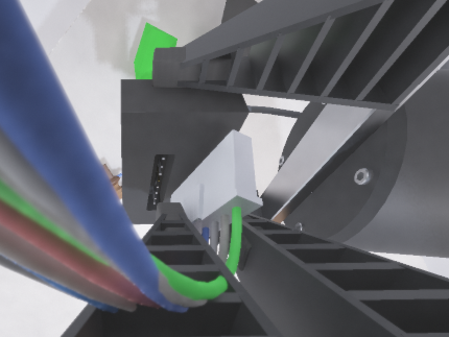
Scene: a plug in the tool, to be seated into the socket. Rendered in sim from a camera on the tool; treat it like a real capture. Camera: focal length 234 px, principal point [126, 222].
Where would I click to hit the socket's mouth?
[158, 187]

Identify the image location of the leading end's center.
[204, 171]

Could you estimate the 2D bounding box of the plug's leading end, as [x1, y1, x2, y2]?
[170, 128, 252, 200]

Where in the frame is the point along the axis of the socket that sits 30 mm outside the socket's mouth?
[165, 255]

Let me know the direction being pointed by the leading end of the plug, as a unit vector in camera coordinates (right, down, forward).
[0.19, -0.86, 0.48]

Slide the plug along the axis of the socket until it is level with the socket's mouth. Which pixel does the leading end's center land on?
[202, 162]

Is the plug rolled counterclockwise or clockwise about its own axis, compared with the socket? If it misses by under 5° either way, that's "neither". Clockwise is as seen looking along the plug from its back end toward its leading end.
Clockwise

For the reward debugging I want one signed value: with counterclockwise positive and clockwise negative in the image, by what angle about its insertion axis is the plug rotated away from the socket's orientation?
-18°

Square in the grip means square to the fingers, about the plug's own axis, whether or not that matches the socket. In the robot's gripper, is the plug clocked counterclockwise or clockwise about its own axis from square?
Clockwise

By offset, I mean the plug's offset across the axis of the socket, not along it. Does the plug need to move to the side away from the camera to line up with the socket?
Yes

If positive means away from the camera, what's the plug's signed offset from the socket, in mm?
-9.9 mm

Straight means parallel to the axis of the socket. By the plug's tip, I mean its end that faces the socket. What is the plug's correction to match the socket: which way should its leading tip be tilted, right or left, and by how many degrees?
Left, 11 degrees

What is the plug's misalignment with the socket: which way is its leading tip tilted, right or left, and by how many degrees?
Right, 11 degrees

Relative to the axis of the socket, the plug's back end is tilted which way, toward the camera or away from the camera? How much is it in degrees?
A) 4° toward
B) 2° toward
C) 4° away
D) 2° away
A
